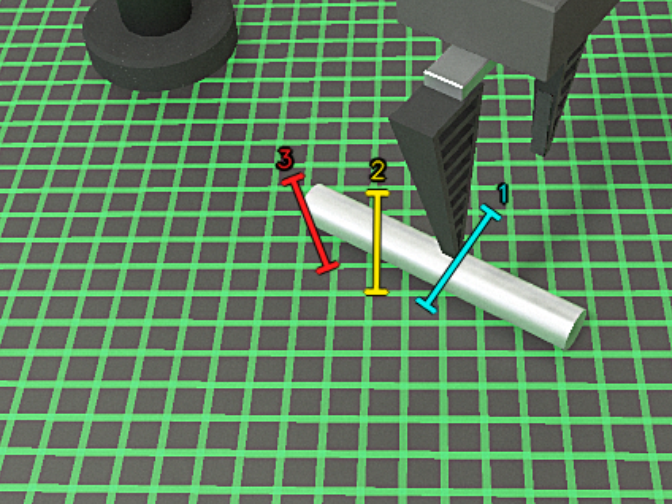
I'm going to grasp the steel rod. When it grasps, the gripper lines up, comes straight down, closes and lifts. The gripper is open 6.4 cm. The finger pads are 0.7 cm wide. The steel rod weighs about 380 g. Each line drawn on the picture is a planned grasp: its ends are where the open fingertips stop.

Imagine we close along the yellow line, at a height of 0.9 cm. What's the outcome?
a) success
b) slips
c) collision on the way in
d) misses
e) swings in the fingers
e
